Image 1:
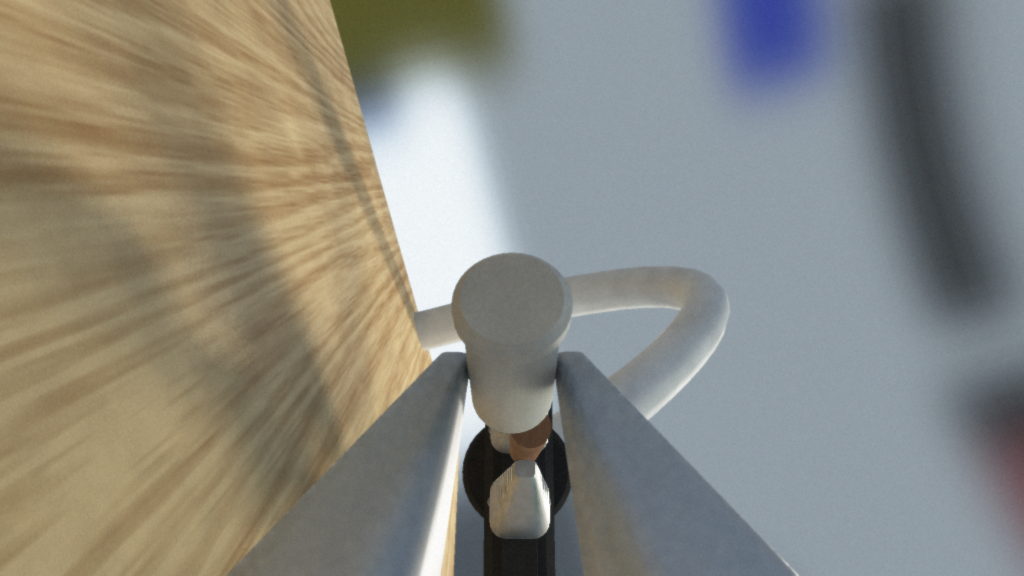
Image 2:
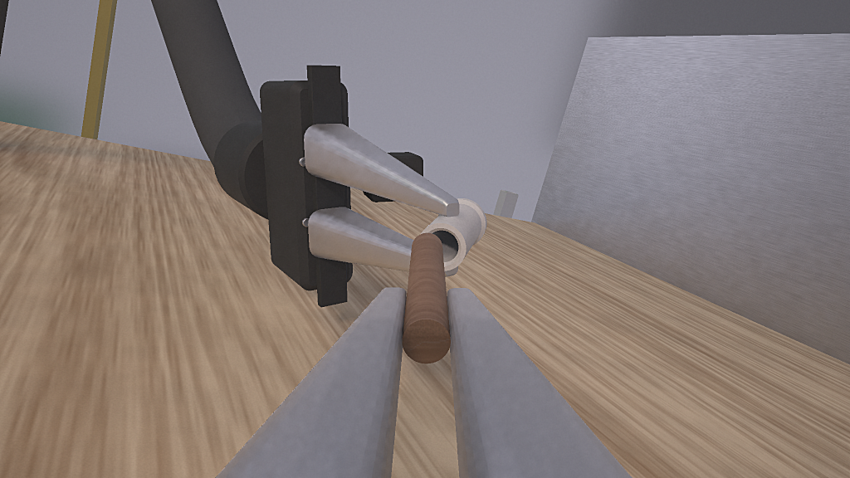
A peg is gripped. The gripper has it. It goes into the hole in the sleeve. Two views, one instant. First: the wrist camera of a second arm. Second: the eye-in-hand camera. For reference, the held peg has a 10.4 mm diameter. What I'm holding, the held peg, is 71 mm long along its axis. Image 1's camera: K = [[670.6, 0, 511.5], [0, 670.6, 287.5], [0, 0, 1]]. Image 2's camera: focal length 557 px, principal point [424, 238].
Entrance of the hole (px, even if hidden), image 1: [512, 394]
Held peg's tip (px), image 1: [530, 426]
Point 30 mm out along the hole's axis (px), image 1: [512, 439]
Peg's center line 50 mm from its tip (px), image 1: [525, 444]
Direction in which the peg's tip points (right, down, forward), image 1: [0.01, -0.31, -0.95]
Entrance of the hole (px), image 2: [441, 247]
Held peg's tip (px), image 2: [427, 247]
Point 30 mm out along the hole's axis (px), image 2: [420, 272]
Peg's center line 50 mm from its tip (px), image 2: [426, 304]
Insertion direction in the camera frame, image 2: [0.25, -0.25, 0.93]
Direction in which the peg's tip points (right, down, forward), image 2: [0.01, -0.27, 0.96]
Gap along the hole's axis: 17.6 mm
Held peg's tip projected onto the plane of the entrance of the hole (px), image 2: [439, 234]
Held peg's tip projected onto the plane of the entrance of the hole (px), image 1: [532, 398]
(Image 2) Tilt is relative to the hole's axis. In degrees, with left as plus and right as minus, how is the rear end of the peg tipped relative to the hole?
-14°
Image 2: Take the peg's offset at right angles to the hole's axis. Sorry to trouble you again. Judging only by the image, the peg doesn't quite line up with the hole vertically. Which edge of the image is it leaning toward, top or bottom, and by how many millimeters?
Top, 4.7 mm
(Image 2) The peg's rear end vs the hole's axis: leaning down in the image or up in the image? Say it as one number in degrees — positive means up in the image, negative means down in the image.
0
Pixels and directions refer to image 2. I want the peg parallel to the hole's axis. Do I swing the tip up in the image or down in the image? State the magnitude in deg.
0 degrees
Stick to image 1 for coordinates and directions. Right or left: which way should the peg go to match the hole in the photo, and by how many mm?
Left, 4.7 mm
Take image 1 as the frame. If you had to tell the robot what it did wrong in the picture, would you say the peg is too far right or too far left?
I'd say it's too far right.
